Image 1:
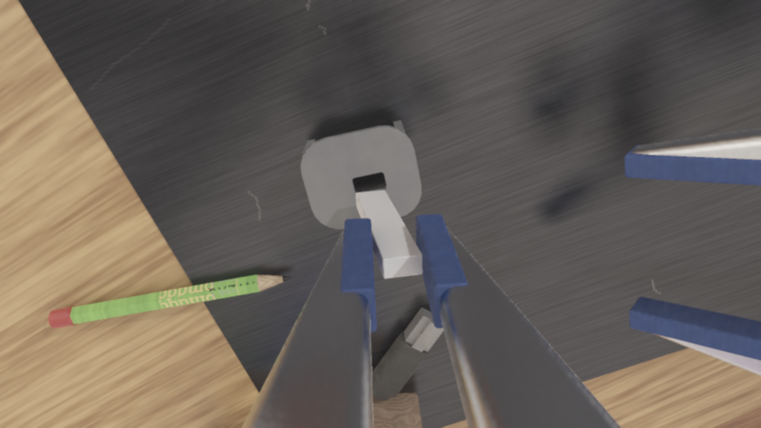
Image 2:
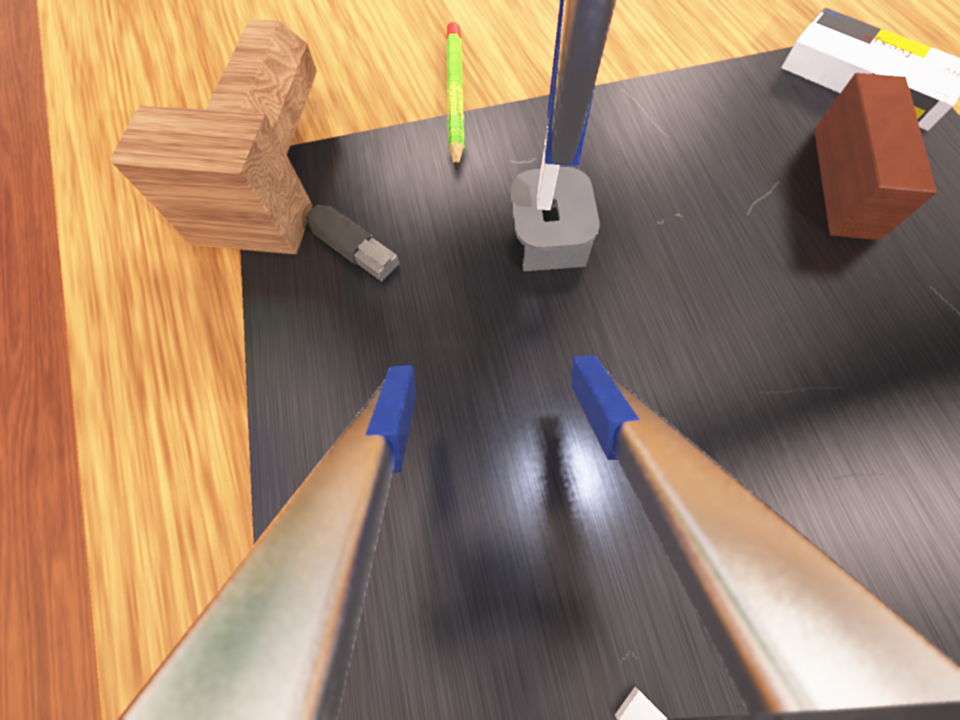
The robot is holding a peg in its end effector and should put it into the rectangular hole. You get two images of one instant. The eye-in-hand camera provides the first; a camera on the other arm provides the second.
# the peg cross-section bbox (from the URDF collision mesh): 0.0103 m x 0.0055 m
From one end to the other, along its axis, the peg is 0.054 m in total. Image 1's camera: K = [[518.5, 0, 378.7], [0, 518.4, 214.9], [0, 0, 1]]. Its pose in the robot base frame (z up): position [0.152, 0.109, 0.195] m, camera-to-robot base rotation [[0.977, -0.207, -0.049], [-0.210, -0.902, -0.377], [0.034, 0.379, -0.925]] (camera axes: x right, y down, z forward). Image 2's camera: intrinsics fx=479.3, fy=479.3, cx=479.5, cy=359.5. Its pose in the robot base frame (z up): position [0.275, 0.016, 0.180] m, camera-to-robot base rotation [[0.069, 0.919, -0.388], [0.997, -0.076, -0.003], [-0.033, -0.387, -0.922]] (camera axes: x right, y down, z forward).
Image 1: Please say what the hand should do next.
Tilt the peg's tail end 7.7° left, pivoting on its tip. Twist it 9.6° counterclockwise, as seen from its tail end. Shift the peg 3.1 mm towards the camera. Then slide it straight in.
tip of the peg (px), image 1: (370, 198)
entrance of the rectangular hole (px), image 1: (369, 184)
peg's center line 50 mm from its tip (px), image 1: (400, 260)
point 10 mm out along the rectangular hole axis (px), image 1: (370, 193)
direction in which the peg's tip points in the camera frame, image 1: [-0.17, -0.35, 0.92]
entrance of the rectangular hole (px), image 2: (550, 210)
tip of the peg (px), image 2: (544, 198)
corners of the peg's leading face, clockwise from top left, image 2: (538, 187), (551, 187), (550, 210), (536, 209)
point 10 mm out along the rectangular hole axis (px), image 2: (552, 193)
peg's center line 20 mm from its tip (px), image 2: (550, 166)
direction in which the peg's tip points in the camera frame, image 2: [0.02, 0.26, 0.97]
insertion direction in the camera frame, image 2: [0.03, 0.39, 0.92]
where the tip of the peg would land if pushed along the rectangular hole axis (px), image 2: (542, 210)
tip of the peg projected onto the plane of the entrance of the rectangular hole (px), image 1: (370, 192)
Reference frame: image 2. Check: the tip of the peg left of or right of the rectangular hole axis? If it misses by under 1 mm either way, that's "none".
left
